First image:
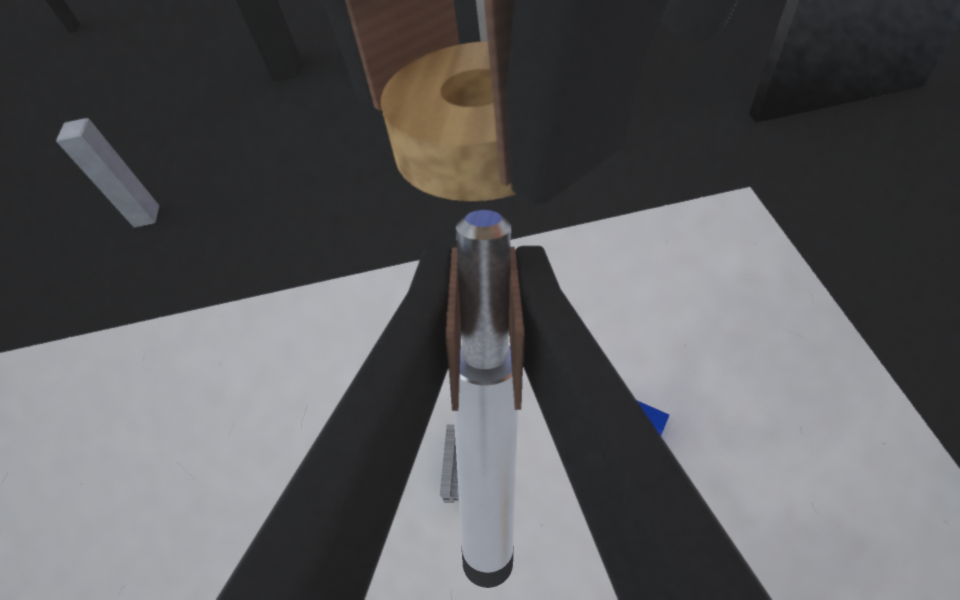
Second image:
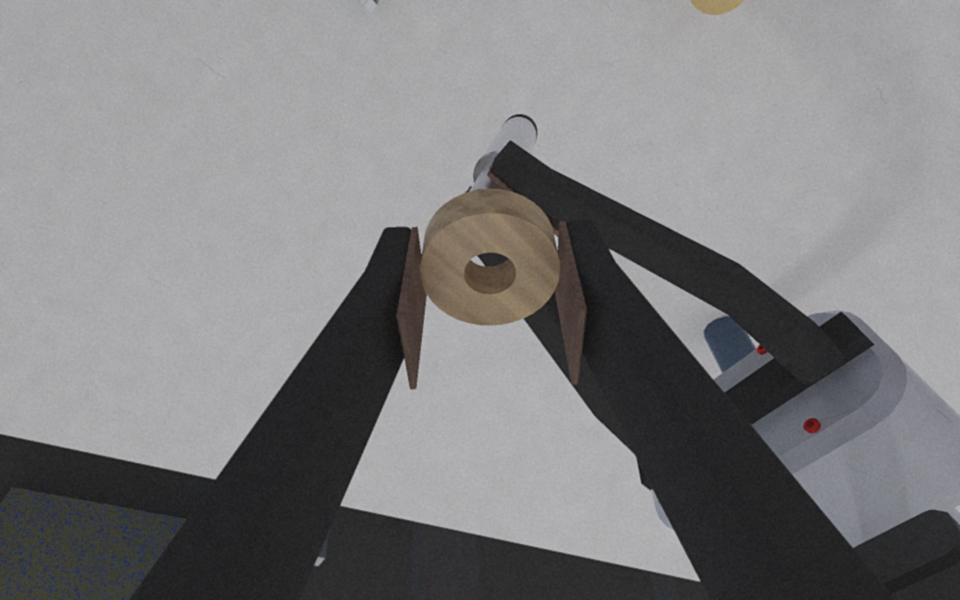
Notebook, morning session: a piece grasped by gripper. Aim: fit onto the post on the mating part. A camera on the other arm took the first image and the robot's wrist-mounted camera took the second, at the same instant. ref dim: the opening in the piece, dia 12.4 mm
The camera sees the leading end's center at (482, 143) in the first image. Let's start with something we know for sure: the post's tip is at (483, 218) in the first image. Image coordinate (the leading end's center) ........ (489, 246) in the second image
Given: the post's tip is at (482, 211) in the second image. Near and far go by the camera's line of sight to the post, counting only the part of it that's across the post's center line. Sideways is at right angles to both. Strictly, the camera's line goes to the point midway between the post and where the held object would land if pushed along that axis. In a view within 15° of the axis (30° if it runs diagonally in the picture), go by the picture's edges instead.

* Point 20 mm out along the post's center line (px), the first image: (482, 125)
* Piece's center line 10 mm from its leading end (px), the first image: (476, 94)
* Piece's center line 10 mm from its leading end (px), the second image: (489, 270)
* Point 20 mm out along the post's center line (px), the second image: (470, 234)
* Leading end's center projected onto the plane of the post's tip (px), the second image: (497, 224)
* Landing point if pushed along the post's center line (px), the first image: (483, 230)

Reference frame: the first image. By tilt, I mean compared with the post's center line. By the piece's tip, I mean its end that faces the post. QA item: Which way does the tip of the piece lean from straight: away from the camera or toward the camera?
The tip leans 15° away from the camera.

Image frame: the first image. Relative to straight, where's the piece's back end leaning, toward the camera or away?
It's leaning toward the camera.

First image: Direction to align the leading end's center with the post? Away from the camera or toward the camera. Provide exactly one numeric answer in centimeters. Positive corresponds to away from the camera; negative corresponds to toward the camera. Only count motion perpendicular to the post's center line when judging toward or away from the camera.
0.6

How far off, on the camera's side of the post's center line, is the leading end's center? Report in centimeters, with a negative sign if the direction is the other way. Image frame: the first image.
0.6

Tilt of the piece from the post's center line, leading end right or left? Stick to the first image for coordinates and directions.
Right
